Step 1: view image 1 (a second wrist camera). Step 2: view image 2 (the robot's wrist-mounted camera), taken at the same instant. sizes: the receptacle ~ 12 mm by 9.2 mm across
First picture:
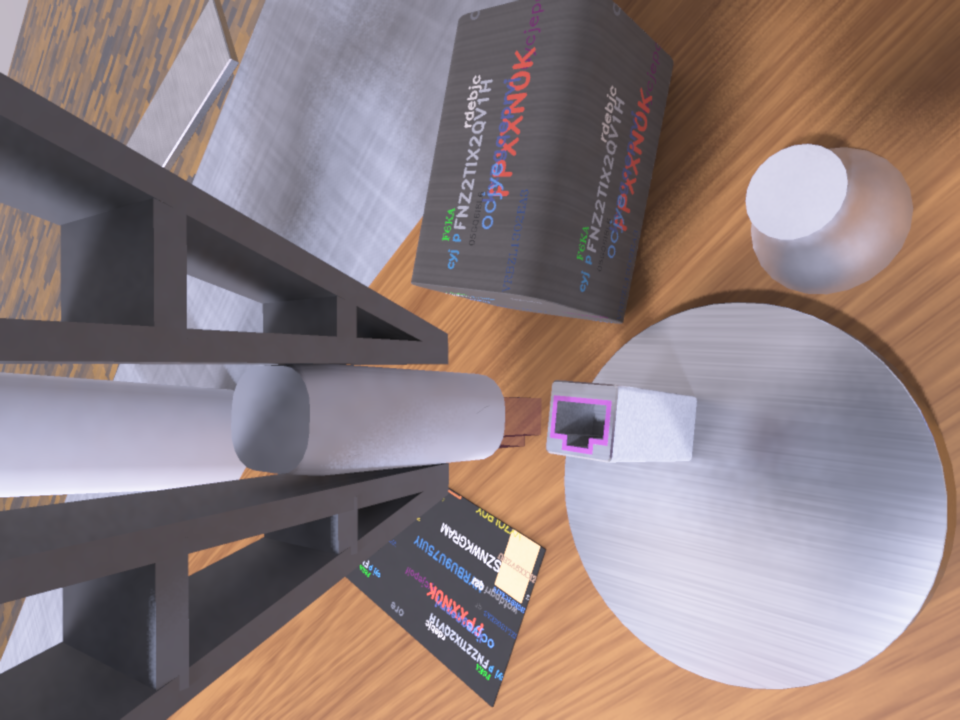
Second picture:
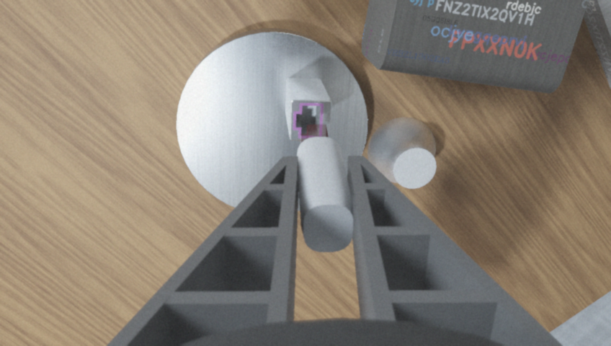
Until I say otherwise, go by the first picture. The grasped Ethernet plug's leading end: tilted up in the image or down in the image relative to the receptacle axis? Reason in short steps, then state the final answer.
Leading end at [514, 415]
50 mm back along its center line: [298, 418]
If it were straight, that would be at [275, 399]
The difference has a component of 17.6 px down in the image
At about 7.89 px/mm, that's 17.6 / 7.89 = 2.2 mm
Its rear end leans asin(2.2 / 50) = 3° that way, so its leading end points up in the image
Final answer: Up

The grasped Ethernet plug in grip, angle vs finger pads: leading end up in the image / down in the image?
Down

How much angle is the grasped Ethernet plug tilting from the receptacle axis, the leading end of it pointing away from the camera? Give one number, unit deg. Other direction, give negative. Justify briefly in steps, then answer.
If it were straight, the grasped Ethernet plug would be seen about 38° from end-on
It's seen about 33° from end-on
Its rear end leans 38 - 33 = 5° toward the camera, so its leading end points away from the camera
Final answer: 5

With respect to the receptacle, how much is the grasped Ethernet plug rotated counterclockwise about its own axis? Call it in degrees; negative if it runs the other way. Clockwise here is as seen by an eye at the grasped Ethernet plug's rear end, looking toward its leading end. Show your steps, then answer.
Across its leading end, its midline runs from [514, 439] to [515, 391]
Matched to the receptacle, that would run from [512, 439] to [516, 391]
So it's rolled about 4° counterclockwise
Final answer: 4

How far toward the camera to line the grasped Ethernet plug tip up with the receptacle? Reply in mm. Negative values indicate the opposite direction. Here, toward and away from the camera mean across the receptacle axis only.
0.0

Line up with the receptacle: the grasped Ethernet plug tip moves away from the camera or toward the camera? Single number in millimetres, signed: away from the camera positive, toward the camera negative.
0.0

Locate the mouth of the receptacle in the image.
[579, 419]

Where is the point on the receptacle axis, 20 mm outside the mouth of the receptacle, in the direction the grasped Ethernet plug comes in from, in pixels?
[520, 415]

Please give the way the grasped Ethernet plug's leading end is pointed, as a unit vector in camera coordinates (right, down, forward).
[0.59, 0.05, 0.81]

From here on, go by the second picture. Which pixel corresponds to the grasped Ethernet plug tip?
[316, 139]

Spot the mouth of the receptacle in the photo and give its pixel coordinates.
[310, 121]

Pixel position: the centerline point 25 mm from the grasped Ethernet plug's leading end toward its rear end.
[321, 174]

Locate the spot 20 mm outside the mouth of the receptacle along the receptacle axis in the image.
[316, 137]

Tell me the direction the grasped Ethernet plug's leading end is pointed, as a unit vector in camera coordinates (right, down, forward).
[-0.04, -0.48, 0.88]

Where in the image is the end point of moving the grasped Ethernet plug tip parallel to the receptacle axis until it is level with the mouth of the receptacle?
[310, 121]

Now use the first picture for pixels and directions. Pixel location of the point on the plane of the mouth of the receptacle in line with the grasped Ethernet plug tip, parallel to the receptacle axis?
[579, 419]
